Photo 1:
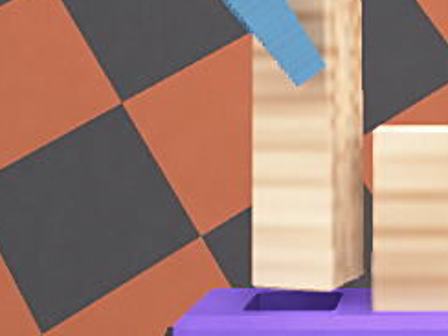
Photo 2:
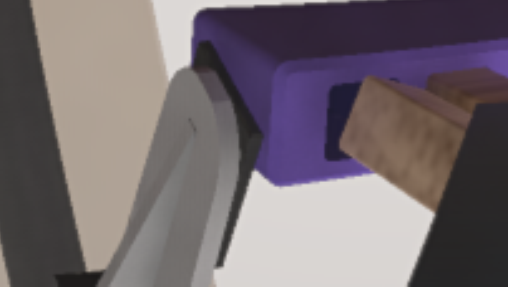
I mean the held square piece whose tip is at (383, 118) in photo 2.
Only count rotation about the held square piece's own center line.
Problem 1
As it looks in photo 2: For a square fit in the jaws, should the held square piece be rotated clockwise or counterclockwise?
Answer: counterclockwise

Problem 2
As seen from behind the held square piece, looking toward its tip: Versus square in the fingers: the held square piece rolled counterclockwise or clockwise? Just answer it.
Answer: clockwise

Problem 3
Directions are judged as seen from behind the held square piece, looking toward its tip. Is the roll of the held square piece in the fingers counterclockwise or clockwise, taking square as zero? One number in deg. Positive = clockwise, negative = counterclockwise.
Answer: 28

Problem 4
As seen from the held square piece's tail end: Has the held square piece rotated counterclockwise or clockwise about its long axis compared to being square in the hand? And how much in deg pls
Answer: clockwise, 28°
